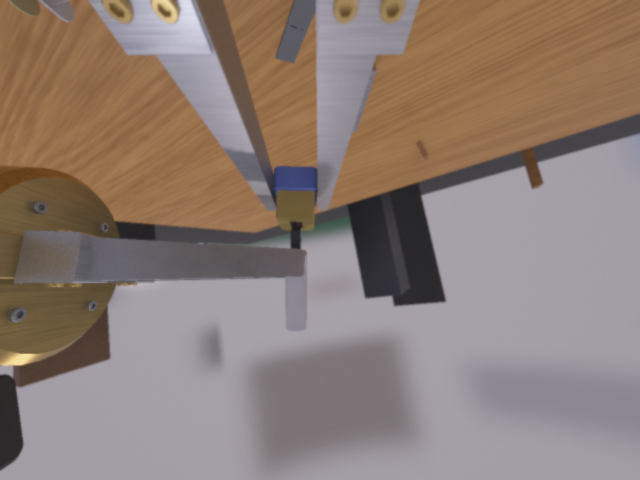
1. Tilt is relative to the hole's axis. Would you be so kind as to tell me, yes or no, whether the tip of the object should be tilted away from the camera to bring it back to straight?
Yes

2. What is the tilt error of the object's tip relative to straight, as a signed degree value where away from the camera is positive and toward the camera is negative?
-20°
